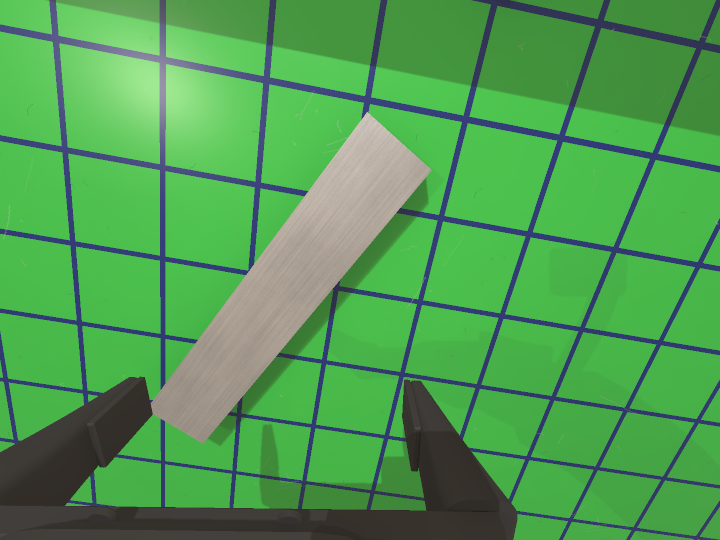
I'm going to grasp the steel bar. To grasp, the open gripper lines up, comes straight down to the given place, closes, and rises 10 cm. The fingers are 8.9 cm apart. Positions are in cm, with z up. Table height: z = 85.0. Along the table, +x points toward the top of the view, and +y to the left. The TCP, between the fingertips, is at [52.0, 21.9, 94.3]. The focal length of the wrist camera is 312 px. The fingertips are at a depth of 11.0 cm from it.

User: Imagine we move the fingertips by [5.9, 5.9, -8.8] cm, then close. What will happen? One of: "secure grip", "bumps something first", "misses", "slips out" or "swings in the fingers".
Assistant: bumps something first

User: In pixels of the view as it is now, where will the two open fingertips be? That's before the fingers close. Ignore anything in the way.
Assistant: [127, 205] and [283, 206]

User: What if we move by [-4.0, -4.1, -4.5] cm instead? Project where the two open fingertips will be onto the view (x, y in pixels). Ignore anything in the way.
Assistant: [297, 402] and [466, 404]

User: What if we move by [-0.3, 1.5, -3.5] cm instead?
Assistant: [169, 350] and [361, 352]
